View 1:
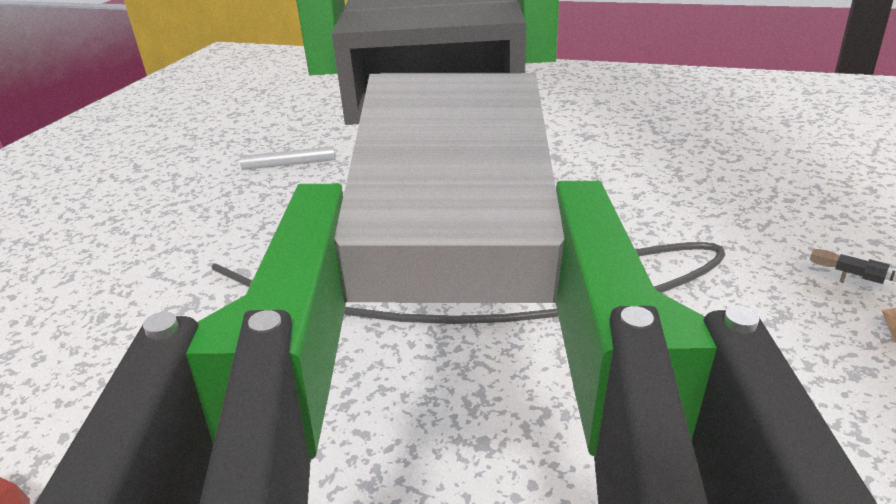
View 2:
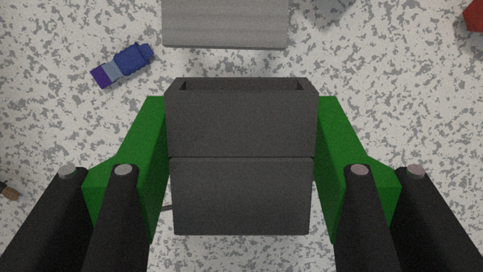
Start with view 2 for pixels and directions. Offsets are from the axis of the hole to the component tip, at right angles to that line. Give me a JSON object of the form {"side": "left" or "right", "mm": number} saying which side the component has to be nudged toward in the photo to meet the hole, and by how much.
{"side": "right", "mm": 6}
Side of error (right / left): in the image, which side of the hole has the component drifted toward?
Left
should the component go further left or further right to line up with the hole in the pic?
further right
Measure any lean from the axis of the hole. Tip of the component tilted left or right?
Left
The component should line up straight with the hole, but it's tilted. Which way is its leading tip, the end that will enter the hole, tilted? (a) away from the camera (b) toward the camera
b
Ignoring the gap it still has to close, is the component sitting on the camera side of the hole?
No
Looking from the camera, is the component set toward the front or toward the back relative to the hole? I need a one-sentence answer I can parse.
It is set toward the back.
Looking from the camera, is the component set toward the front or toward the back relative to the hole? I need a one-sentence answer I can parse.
It is set toward the back.
